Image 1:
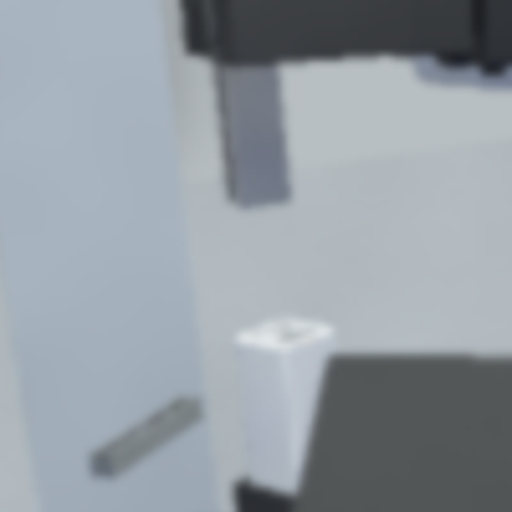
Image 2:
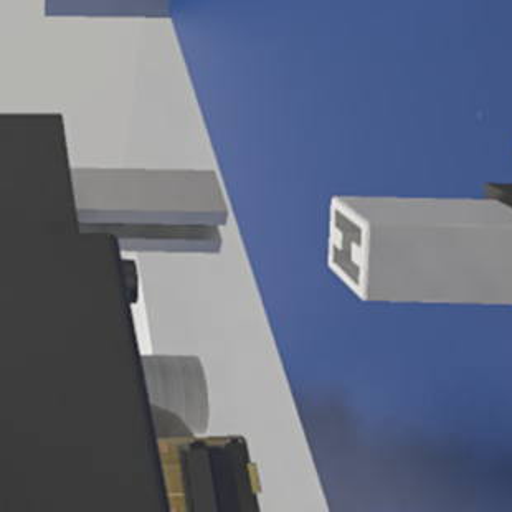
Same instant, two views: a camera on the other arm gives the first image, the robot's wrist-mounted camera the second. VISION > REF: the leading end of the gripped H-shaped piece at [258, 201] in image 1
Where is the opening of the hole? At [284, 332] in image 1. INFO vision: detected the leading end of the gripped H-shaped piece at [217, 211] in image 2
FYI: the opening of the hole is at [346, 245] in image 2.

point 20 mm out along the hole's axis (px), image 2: [232, 243]
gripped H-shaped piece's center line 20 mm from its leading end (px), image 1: [248, 95]
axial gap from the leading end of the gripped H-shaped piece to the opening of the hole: 23.9 mm
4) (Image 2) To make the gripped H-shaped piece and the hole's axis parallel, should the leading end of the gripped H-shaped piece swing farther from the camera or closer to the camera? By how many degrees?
0°
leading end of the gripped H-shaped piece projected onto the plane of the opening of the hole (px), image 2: [358, 214]
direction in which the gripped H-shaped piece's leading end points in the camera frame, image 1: [0.05, 0.95, 0.31]
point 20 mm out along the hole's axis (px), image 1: [274, 229]
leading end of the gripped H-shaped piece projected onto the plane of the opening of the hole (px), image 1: [271, 322]
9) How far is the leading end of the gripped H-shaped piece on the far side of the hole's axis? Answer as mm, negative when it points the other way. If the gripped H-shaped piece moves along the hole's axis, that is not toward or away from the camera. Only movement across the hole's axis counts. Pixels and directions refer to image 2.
-5.8
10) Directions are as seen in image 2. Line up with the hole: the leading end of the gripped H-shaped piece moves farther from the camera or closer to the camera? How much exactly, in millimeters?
farther, 5.8 mm
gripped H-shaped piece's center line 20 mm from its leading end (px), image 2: [100, 208]
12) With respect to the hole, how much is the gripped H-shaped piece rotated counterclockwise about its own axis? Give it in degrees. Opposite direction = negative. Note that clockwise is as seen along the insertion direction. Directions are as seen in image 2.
-26
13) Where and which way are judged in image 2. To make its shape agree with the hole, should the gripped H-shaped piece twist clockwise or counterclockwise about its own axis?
counterclockwise
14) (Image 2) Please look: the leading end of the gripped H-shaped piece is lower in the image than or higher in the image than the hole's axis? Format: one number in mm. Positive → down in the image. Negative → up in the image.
-5.3
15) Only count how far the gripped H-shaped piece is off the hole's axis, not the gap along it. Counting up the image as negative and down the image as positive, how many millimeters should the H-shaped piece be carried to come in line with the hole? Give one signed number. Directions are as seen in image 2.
+5.3 mm
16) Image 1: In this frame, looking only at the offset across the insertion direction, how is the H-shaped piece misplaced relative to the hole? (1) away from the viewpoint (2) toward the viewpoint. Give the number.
1
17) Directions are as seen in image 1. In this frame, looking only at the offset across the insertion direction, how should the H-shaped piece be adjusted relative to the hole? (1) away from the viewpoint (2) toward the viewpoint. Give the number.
2
